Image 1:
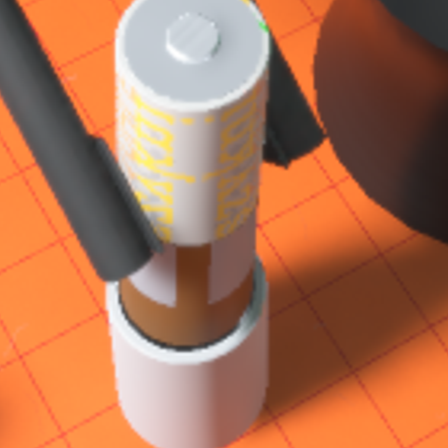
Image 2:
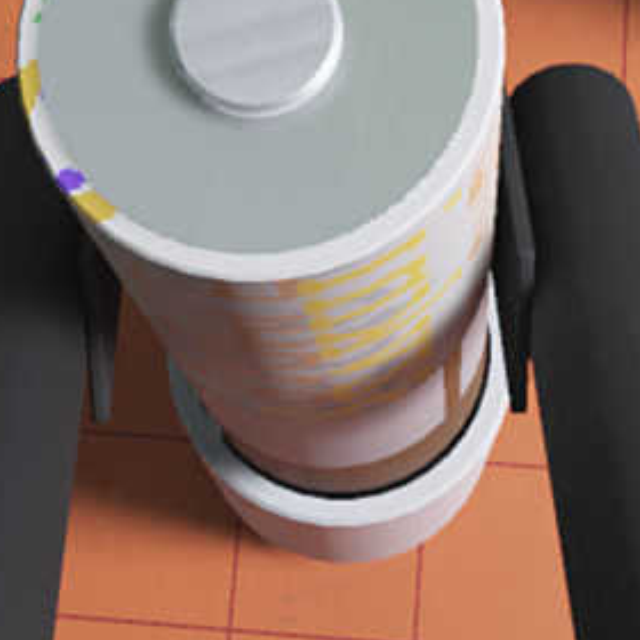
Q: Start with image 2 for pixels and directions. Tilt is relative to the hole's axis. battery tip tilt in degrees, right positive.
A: 2

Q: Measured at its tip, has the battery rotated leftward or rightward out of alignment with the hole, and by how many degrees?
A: Rightward, 2°
